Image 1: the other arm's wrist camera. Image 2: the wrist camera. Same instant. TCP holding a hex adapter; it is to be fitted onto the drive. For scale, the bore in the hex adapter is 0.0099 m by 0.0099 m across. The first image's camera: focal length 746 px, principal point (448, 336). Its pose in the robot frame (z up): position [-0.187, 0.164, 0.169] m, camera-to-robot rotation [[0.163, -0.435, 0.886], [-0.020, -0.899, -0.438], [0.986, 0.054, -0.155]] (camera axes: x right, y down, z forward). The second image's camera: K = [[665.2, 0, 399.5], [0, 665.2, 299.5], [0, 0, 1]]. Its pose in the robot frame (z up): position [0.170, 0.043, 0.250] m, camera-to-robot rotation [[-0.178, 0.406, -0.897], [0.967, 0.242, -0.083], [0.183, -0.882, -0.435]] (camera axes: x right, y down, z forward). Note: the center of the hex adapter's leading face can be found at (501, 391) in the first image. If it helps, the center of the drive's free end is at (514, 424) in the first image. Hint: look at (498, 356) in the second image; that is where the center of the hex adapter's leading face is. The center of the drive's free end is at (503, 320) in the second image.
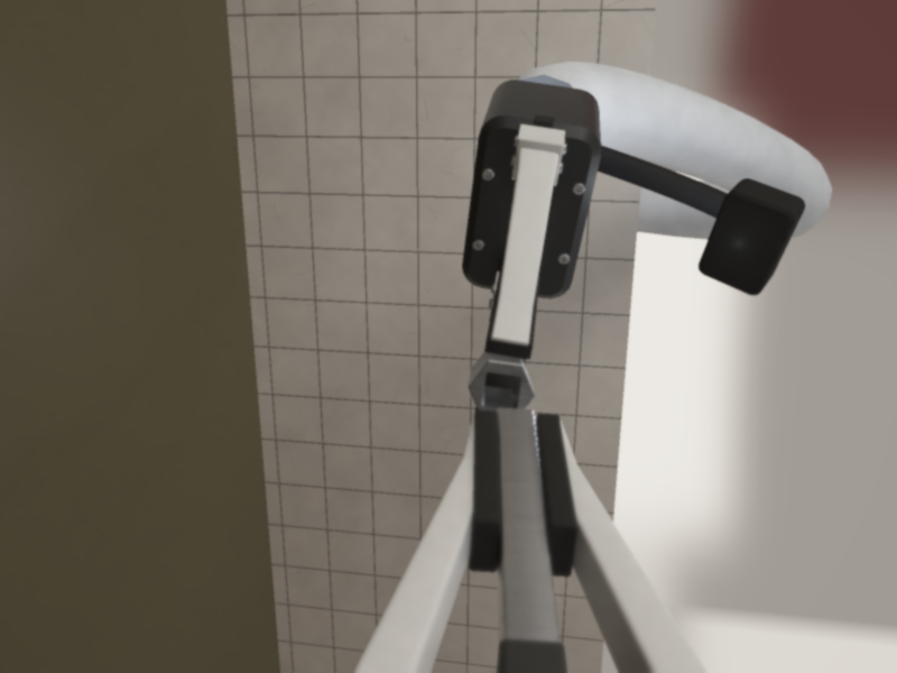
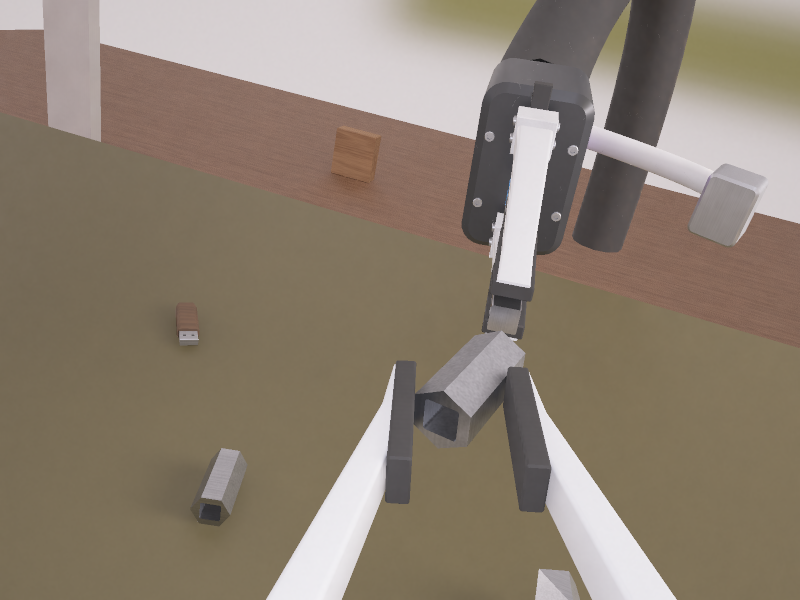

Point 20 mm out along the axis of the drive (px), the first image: (511, 385)
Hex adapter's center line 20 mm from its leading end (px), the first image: (500, 380)
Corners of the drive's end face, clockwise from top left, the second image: (491, 304), (521, 310), (515, 335), (486, 329)
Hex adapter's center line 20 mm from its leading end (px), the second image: (468, 389)
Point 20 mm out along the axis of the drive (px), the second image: (499, 356)
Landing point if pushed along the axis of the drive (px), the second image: (501, 327)
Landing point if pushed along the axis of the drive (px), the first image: (503, 424)

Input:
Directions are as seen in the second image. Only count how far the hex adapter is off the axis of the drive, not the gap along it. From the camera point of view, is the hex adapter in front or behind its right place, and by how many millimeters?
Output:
Behind, 2.8 mm

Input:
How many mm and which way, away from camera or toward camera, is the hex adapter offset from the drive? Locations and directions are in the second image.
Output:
2.8 mm away from the camera.

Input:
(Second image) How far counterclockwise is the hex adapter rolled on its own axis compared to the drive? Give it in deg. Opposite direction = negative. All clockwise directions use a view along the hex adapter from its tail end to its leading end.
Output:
+4

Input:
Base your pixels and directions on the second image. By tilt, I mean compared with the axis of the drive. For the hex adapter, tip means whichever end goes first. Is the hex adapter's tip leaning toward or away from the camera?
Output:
It's leaning away from the camera.

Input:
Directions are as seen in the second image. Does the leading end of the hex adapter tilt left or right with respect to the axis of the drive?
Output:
Right

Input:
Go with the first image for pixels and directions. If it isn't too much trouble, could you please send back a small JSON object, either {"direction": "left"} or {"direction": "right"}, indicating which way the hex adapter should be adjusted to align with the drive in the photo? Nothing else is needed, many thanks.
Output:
{"direction": "right"}

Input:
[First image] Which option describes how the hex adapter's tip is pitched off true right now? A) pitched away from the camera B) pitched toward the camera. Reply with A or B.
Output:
B

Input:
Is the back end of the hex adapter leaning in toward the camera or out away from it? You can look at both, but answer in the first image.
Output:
away
